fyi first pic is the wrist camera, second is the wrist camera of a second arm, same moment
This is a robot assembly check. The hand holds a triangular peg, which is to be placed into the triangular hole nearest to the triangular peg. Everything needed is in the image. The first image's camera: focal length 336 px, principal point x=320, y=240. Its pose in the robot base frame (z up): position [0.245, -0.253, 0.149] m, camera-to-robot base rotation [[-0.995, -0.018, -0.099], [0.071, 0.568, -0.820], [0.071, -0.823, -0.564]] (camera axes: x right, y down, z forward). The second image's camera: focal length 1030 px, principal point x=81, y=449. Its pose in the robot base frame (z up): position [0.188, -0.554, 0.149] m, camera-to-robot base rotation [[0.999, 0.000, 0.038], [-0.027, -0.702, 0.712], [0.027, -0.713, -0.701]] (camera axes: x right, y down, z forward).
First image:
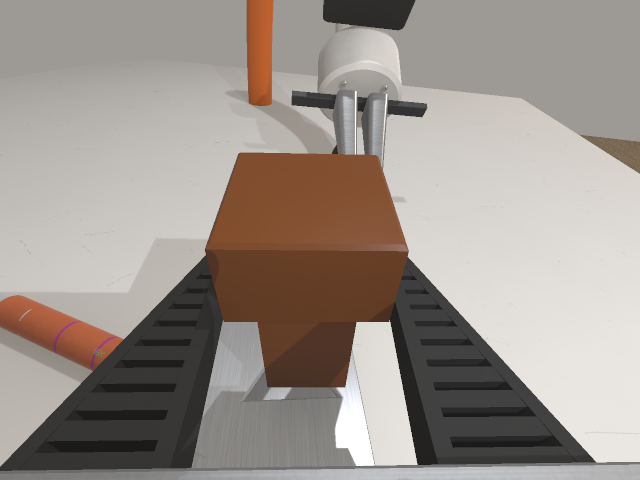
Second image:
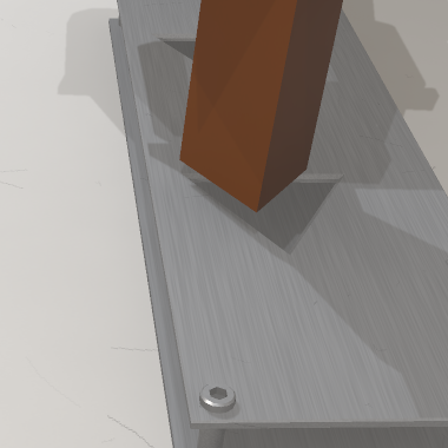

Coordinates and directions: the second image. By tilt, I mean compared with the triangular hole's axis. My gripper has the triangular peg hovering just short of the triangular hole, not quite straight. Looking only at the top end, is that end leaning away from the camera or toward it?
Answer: Away from the camera.

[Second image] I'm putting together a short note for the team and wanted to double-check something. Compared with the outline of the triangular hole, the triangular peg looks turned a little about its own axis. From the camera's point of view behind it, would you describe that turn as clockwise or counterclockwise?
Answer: Clockwise

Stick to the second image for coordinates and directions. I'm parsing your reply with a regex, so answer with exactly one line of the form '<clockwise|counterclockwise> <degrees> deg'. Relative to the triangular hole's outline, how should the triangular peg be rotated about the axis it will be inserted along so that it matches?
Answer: counterclockwise 3 deg

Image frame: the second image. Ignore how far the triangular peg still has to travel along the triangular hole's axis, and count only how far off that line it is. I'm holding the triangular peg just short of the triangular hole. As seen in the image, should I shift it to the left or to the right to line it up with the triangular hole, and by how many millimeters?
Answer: To the right, 6 mm

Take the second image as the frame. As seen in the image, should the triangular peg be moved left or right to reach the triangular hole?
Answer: Right

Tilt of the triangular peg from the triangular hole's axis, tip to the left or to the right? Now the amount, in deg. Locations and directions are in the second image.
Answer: 1° left
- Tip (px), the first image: x=306, y=366
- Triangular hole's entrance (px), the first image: x=290, y=373
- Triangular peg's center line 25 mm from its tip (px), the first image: x=307, y=331
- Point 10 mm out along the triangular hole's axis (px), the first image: x=291, y=358
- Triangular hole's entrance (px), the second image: x=271, y=198
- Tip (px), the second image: x=247, y=179
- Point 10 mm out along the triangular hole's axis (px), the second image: x=278, y=160
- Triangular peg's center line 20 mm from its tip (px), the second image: x=262, y=94
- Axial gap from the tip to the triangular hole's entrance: 0.005 m
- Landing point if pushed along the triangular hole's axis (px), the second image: x=244, y=198
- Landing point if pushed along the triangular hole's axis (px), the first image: x=306, y=373

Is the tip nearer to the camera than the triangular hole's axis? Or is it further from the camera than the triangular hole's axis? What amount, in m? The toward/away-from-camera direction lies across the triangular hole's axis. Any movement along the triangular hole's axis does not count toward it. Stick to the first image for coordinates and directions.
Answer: 0.000 m

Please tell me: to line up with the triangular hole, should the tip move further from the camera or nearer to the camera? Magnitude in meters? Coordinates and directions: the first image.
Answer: 0.000 m
